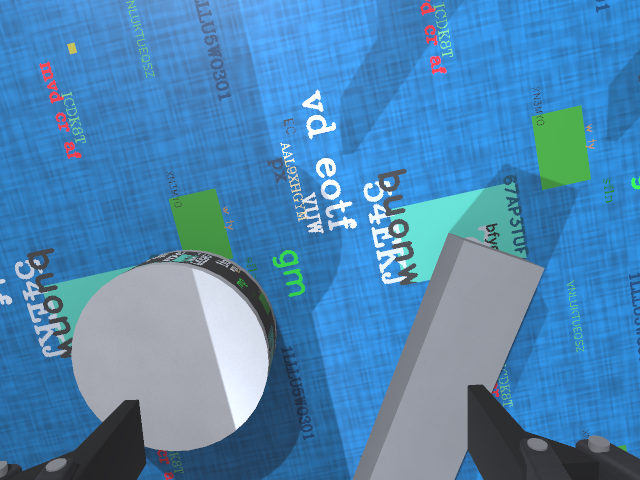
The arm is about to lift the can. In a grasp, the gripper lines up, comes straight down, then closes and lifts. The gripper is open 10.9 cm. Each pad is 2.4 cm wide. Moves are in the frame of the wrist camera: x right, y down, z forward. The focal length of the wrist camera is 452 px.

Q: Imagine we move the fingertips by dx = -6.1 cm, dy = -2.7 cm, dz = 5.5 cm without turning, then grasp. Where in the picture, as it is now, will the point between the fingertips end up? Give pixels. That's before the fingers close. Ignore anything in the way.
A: (174, 315)

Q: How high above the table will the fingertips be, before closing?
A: 2.1 cm

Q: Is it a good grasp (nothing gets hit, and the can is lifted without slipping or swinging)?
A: Yes

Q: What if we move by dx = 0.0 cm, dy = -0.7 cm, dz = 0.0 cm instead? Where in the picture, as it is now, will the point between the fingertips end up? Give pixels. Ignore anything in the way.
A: (304, 402)
